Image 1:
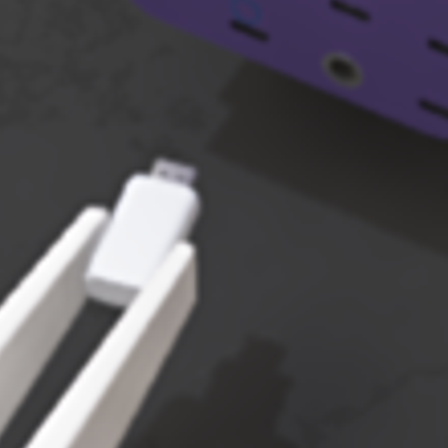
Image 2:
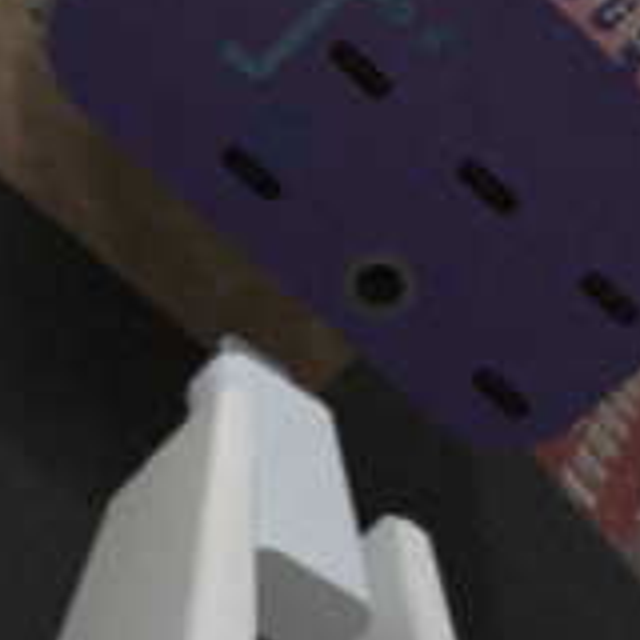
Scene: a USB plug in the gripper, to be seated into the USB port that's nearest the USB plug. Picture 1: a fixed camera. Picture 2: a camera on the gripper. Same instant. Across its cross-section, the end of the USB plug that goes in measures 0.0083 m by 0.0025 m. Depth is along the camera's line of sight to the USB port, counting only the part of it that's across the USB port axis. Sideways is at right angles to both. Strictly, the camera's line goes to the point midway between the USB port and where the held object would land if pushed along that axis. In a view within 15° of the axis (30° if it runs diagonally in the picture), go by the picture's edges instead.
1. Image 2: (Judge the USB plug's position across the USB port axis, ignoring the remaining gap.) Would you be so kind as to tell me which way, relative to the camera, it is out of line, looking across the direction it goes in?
Away from the camera
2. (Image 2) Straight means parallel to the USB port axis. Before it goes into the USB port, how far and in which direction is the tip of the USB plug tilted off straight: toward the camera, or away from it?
4° toward the camera
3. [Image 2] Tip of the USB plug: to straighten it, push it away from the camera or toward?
Away
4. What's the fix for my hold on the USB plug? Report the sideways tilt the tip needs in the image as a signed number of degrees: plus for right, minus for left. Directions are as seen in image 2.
8°
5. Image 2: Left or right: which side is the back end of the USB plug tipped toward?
Right
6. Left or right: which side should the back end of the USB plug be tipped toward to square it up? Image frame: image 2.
Left
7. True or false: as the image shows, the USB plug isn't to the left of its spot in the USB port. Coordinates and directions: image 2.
True
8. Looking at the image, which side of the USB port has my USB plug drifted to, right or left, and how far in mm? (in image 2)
Right, 2.1 mm
